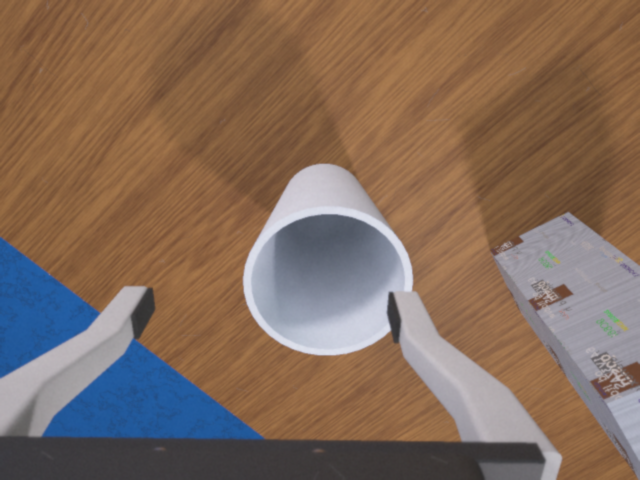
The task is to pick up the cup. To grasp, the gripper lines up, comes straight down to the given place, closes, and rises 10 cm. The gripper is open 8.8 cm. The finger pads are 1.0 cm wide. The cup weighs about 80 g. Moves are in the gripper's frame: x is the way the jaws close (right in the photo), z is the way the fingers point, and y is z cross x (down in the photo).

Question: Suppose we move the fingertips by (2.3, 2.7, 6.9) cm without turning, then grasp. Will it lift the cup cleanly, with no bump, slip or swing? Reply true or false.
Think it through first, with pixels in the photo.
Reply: Open fingertips: (242, 276) and (409, 279)
Their height above the table: 8.5 cm
Way in: clear.
The fingers overlap it by 2.9 cm from their tips.
Width at the pads: 7.4 cm
Once gripped, the pads press on it about 10° from head-on.
Weight: about 80 g
Center of mass: (325, 235), 1.1 cm horizontally from the middle of where it's gripped
The pads can hold that.
Answer: true

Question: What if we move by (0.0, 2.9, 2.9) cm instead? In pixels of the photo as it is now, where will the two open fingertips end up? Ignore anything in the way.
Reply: (180, 321) and (373, 324)

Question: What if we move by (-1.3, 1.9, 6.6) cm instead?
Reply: (171, 265) and (342, 268)
